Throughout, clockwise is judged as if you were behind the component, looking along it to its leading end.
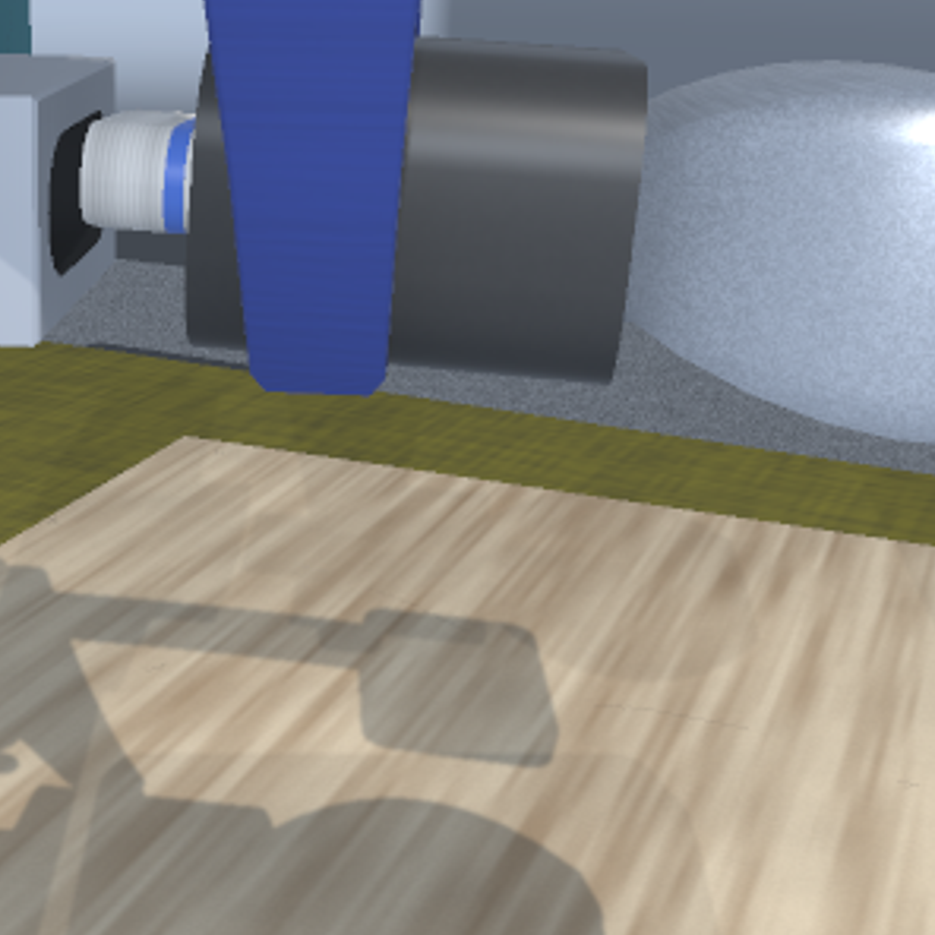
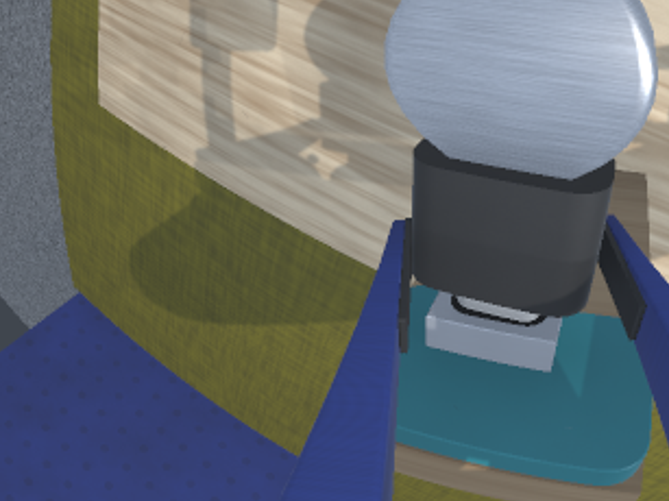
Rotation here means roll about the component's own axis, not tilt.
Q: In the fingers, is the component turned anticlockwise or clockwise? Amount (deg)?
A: clockwise, 22°
